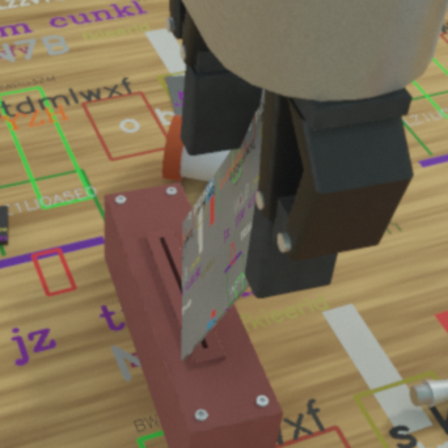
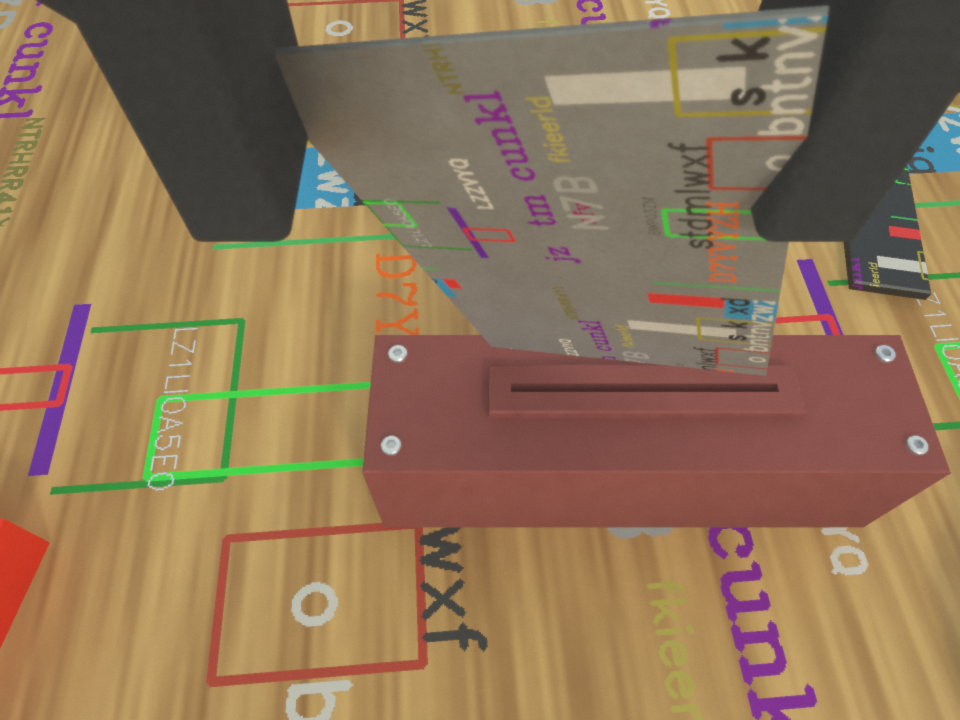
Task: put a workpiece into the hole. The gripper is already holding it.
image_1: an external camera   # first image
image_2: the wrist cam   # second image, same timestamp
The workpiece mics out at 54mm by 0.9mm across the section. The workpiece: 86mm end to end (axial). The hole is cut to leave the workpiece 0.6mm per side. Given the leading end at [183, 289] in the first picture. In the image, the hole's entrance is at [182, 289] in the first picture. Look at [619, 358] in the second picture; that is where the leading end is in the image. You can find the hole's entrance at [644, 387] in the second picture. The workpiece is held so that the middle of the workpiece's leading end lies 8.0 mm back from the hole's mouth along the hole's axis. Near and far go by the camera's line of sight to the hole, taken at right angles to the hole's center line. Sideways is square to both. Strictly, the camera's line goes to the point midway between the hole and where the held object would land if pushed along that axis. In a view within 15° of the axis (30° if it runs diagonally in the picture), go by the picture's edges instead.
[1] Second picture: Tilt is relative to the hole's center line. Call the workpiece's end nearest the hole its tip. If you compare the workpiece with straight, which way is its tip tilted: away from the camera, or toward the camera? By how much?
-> Away from the camera, 17 degrees
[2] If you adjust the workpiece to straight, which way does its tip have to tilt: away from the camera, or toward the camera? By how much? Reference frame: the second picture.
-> Toward the camera, 17 degrees
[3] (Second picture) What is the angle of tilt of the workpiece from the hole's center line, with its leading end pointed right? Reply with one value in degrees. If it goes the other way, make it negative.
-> 13
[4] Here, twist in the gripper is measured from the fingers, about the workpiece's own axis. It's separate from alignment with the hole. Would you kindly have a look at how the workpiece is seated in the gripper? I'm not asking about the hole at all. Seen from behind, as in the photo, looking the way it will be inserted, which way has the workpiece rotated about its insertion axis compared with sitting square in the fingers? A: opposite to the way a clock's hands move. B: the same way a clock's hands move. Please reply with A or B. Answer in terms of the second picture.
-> B
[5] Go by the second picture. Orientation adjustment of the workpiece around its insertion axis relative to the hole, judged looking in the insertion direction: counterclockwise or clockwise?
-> counterclockwise
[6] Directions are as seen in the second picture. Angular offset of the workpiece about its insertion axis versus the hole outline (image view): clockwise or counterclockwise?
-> clockwise
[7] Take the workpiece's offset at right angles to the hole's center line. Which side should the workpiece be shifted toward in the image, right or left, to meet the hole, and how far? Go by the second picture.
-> Right, 6.7 mm
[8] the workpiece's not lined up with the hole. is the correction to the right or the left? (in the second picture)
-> to the right
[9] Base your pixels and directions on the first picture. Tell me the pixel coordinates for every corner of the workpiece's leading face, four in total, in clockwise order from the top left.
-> [182, 226], [184, 226], [183, 357], [181, 356]
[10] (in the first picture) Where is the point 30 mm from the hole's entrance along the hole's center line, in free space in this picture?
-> [187, 232]
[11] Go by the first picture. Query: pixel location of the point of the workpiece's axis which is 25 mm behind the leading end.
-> [206, 257]
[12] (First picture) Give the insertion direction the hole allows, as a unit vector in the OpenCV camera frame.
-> [-0.05, 0.73, 0.68]
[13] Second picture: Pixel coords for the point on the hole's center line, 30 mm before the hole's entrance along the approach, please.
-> [681, 303]
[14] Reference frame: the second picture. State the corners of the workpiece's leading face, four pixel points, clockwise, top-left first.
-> [498, 343], [758, 370], [757, 375], [498, 347]
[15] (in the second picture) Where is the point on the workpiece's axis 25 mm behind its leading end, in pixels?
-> [598, 309]
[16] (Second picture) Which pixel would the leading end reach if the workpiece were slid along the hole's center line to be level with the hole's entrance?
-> [612, 378]
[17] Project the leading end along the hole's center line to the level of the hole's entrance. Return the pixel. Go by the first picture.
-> [181, 303]
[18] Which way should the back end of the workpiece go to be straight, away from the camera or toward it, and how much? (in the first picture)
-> Away from the camera, 14 degrees.
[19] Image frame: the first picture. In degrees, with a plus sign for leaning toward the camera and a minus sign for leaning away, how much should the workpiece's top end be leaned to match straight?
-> -14°
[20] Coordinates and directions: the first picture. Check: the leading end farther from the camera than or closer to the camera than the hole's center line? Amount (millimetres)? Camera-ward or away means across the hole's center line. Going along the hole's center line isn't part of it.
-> 6.8 mm closer
